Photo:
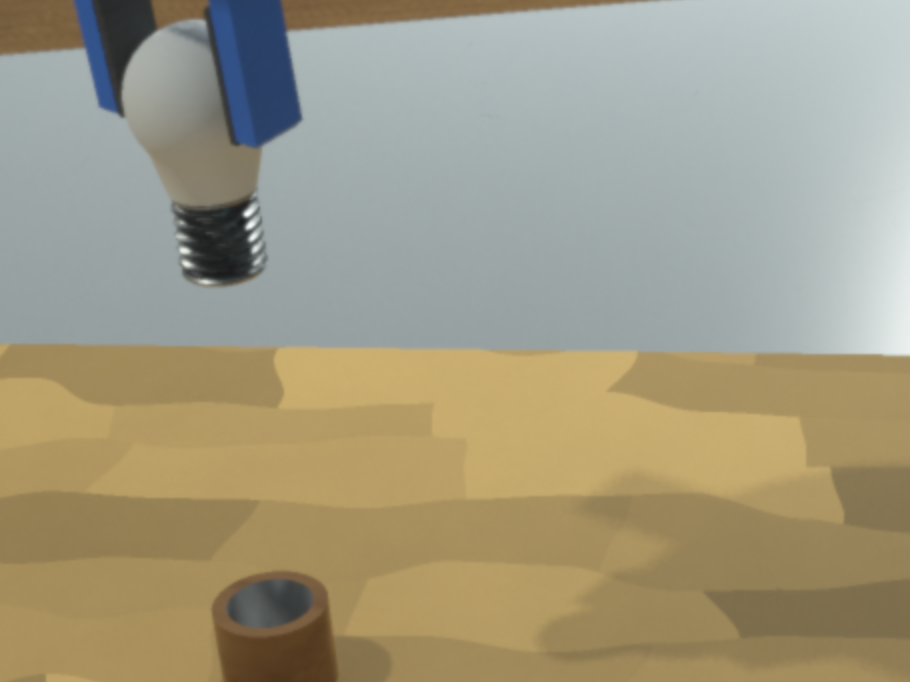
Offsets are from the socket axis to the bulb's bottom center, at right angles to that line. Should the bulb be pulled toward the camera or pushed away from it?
pushed
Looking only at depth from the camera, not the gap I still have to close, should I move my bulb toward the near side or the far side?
Toward the far side.
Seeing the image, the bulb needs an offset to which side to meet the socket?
The left
